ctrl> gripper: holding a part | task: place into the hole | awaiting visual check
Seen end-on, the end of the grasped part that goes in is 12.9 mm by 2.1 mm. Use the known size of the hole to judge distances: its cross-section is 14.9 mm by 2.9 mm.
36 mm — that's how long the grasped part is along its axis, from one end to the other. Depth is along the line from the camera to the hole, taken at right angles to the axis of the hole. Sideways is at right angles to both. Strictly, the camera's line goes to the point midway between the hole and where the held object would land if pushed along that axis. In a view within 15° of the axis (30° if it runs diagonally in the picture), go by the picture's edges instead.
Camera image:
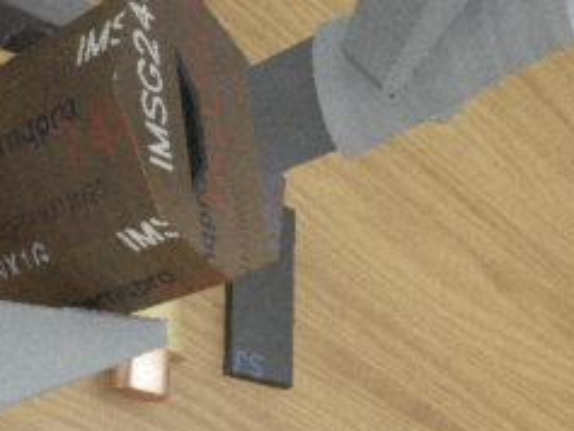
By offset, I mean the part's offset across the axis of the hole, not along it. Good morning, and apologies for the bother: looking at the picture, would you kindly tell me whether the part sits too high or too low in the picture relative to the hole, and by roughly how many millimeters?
Too low, by 3.1 mm

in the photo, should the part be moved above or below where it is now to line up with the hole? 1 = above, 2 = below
1

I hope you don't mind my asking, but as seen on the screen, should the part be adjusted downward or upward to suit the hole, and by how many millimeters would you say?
Upward, 3.1 mm
